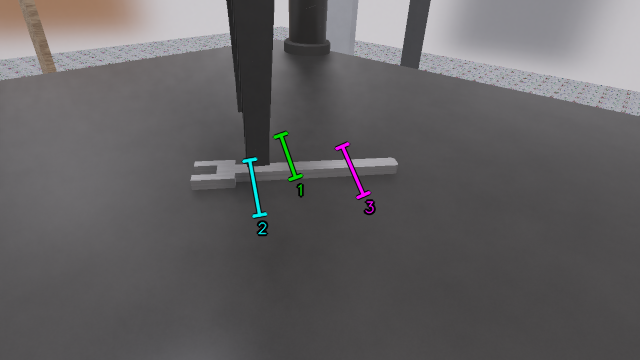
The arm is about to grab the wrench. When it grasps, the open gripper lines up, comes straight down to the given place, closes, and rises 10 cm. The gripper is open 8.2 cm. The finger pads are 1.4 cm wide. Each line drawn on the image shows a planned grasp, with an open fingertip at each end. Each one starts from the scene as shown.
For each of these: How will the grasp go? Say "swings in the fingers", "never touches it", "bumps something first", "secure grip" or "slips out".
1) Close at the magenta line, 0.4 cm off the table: secure grip
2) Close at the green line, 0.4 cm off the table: secure grip
